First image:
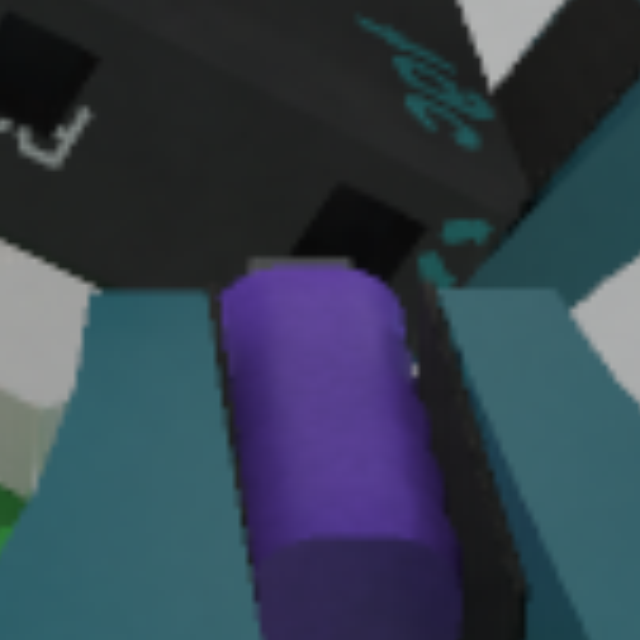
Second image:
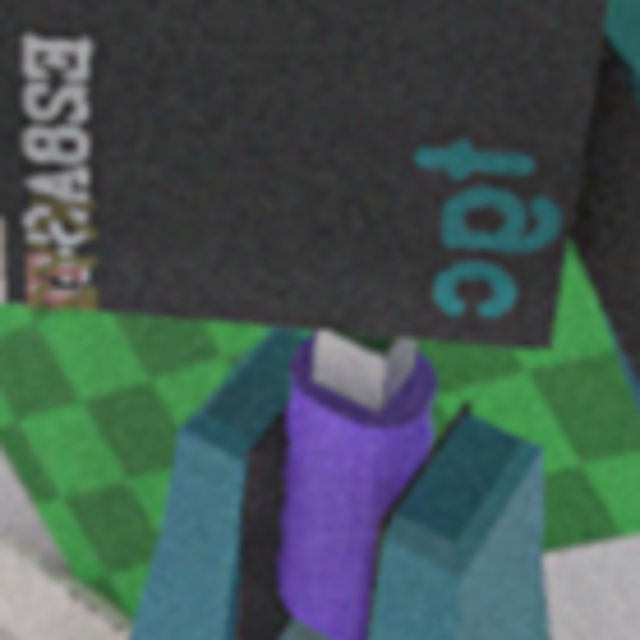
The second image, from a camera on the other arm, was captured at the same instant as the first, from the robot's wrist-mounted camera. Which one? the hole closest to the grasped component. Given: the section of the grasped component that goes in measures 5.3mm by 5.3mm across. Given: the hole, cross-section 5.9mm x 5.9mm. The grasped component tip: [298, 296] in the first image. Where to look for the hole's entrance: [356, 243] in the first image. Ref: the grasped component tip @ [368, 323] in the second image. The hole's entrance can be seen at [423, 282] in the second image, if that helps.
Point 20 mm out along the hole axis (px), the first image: [397, 436]
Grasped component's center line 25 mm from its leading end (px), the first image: [345, 574]
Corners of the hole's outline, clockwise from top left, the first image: [339, 180], [429, 226], [373, 305], [284, 260]
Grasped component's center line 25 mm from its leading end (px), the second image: [346, 567]
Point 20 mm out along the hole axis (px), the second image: [398, 490]
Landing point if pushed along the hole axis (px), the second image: [374, 258]
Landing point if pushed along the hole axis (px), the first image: [290, 244]
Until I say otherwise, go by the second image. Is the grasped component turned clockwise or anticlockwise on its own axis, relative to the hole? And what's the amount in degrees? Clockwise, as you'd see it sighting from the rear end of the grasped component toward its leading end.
Anticlockwise, 30°
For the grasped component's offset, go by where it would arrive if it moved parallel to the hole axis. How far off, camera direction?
1.5 mm too far from the camera.
